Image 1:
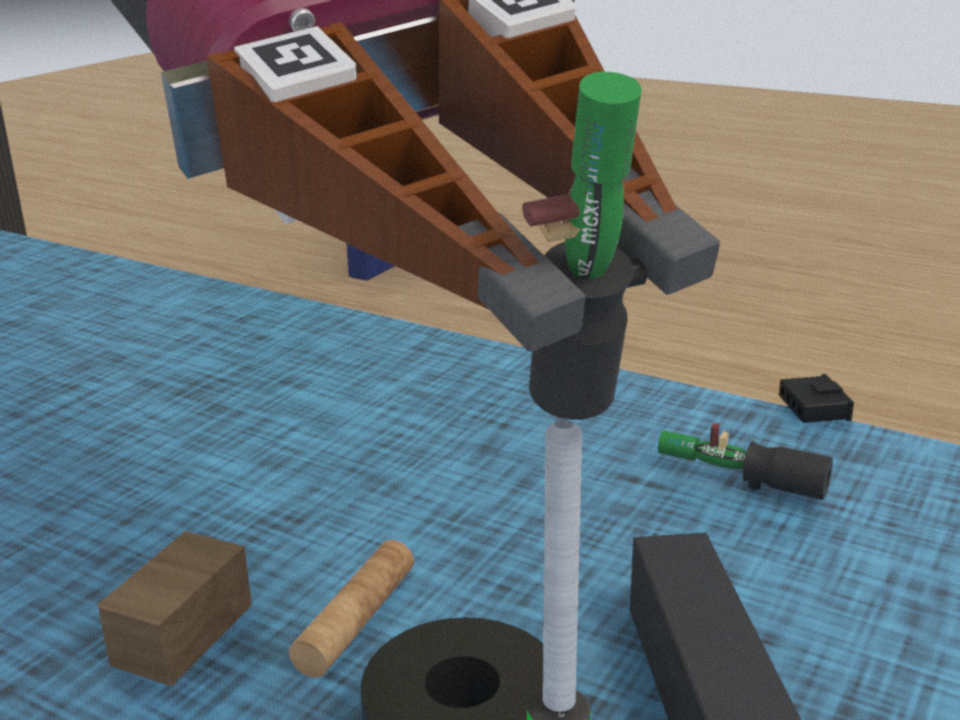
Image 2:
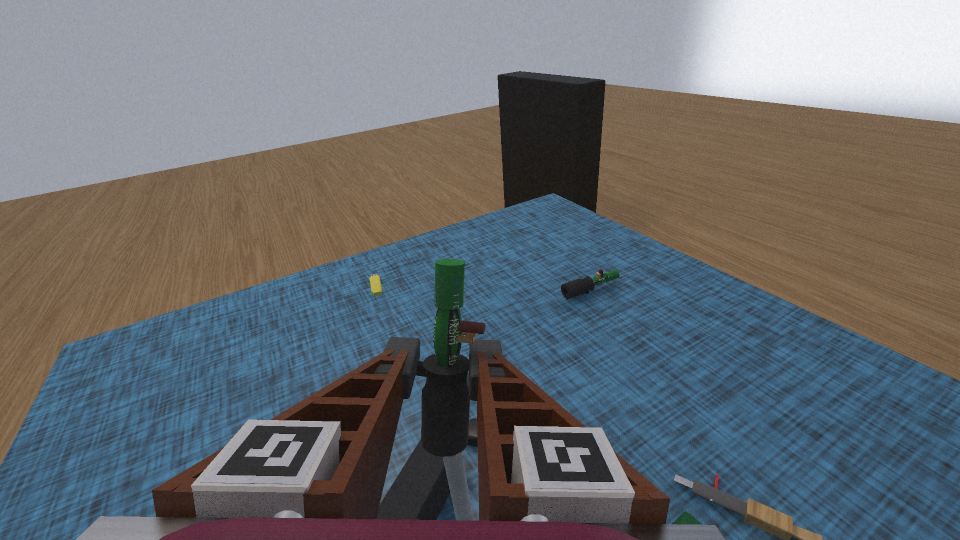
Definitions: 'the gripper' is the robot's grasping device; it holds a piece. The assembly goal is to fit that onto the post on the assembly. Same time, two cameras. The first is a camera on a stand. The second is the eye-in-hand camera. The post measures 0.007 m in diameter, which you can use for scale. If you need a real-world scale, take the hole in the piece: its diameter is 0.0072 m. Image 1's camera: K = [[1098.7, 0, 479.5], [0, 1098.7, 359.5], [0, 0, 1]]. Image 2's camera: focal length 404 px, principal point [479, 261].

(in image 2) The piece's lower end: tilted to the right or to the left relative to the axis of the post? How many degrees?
left, 11°
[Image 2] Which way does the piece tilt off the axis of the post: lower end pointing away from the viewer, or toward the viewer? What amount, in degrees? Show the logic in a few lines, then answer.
If it were straight, the piece would be seen about 36° from end-on
It's seen about 53° from end-on
Its top leans 53 - 36 = 17° away from the viewer, so its lower end points toward the viewer
So: toward, 17°
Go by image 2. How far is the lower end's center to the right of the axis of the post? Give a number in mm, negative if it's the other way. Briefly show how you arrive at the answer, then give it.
Lower end at [444, 441], post at [451, 452]
Gap along the axis ≈ 6.9 mm
Pushed straight on, it lands at [447, 453]
Its miss has a component of 4.8 px to the left
Scale that way ≈ 2.86 px/mm
Offset = 4.8 / 2.86 = 1.7 mm
So: -1.7
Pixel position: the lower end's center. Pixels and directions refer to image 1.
[571, 389]
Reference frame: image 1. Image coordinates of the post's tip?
[563, 424]
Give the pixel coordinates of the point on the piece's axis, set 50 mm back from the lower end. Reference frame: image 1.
[600, 165]
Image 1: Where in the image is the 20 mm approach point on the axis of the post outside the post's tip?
[565, 327]
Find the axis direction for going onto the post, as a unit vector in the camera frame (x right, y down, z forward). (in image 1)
[0.02, 0.91, 0.42]
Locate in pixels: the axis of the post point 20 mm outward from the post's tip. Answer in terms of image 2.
[444, 415]
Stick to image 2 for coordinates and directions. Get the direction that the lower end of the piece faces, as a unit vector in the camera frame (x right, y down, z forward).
[-0.05, 0.97, 0.23]
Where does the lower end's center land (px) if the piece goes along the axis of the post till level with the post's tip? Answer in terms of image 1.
[571, 421]
